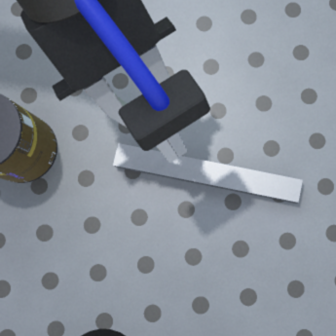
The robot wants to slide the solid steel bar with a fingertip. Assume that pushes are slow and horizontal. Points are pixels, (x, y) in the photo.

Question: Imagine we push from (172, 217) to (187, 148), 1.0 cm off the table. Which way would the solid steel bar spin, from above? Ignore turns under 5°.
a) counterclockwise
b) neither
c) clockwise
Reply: c
